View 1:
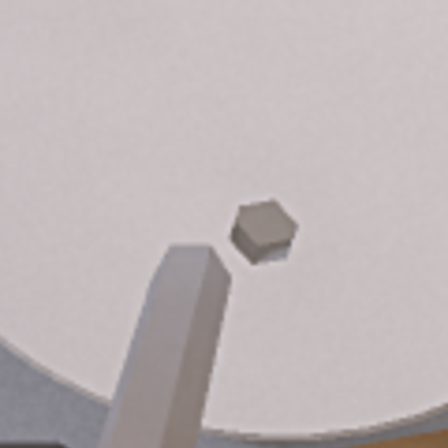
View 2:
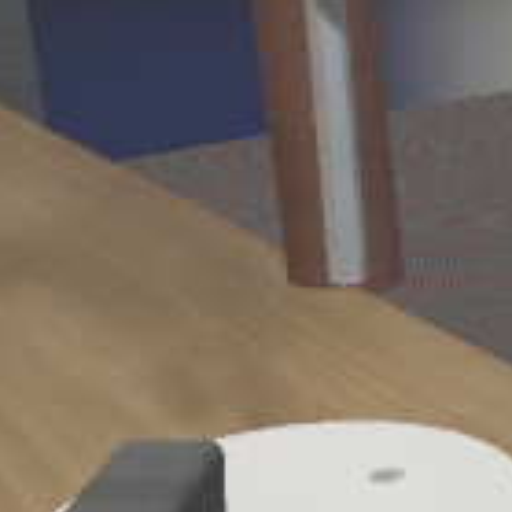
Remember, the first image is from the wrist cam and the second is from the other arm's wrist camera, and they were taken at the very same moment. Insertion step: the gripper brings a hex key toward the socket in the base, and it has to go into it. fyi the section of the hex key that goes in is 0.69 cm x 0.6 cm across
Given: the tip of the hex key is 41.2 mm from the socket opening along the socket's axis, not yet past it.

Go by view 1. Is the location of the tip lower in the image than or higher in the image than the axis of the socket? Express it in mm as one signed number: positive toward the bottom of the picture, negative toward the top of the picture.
-6

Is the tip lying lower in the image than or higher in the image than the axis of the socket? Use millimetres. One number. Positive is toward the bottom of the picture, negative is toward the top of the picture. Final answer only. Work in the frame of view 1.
-6

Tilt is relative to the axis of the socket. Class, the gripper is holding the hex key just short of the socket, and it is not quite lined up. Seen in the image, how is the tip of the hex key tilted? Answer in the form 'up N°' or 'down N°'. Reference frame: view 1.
up 2.7°

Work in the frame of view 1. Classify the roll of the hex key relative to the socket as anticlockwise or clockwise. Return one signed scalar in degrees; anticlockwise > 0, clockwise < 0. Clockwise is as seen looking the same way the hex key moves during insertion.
-10.4

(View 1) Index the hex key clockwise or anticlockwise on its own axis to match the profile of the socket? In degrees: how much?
10.4° anticlockwise
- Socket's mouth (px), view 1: (263, 232)
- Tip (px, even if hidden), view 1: (192, 276)
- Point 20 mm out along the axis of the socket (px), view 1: (249, 283)
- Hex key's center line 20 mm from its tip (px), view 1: (171, 355)
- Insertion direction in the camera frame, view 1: [-0.04, -0.19, 0.98]
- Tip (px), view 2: (348, 280)
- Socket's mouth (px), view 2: (387, 475)
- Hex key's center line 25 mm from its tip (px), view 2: (337, 143)
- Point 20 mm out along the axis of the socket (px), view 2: (376, 377)
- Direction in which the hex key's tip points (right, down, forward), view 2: [0.05, 0.98, 0.21]
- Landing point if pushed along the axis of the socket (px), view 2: (373, 491)
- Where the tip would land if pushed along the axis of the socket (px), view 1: (231, 173)

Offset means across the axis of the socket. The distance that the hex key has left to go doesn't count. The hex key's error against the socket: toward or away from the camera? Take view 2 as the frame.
Toward

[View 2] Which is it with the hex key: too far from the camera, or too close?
Too close to the camera, 6 mm.
